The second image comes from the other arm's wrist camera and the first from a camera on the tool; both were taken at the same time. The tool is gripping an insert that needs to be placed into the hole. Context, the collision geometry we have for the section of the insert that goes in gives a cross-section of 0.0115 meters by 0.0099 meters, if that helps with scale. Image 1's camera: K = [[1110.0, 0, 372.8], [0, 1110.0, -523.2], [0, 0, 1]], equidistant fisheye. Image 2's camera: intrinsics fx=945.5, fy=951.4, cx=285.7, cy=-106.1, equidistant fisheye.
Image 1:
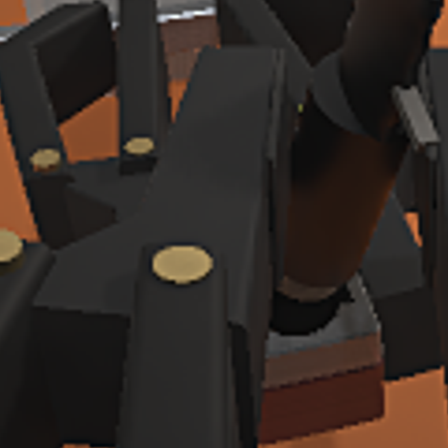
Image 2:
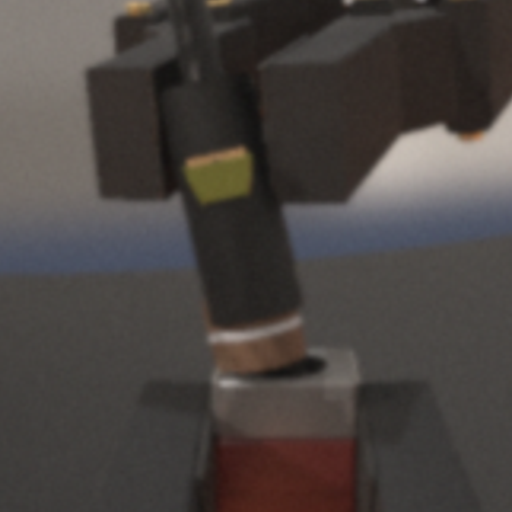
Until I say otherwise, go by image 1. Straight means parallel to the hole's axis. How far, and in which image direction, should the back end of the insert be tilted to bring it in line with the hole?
14° to the left

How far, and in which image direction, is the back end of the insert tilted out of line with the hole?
14° to the right

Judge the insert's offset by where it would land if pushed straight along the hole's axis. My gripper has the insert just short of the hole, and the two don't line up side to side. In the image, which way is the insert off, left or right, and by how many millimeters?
Right, 1.4 mm

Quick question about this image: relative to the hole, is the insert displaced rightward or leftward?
It's displaced rightward.

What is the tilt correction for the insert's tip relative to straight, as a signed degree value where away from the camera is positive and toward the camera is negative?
-5°

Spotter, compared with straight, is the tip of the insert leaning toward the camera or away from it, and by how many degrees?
Away from the camera, 5°

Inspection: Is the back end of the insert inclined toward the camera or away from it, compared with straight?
The back end is inclined 5° toward the camera.

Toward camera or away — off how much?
4.2 mm away from the camera.

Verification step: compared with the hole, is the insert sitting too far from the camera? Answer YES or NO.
YES
